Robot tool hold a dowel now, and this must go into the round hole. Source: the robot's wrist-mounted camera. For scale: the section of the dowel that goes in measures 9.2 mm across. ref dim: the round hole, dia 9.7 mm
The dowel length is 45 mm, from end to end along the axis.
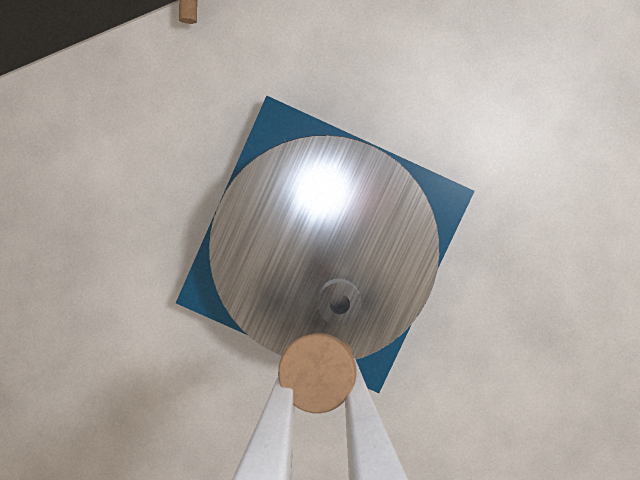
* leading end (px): x=339, y=353
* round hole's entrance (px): x=339, y=304
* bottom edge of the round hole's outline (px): x=339, y=314
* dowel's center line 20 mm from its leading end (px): x=330, y=361
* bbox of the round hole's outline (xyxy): [329, 294, 350, 314]
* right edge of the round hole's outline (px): x=350, y=304
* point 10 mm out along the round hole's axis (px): x=340, y=308
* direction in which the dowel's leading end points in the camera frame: [0.18, 0.08, 0.98]
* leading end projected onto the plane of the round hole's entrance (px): x=334, y=313
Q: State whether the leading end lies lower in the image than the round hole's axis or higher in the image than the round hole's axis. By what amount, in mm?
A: 4.6 mm lower
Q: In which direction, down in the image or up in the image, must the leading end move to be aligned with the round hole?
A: up
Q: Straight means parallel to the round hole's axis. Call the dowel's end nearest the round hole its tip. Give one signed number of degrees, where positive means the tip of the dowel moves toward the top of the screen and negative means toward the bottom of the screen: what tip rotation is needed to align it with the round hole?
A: 9
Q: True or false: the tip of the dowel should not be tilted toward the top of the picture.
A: False
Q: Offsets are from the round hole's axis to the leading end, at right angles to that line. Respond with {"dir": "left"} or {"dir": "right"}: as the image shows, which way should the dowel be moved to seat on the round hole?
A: {"dir": "right"}
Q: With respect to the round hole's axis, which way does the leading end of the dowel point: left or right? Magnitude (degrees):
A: 10° right
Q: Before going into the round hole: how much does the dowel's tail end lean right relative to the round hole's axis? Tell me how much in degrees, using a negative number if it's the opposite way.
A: -10
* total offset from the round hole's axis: 5.2 mm
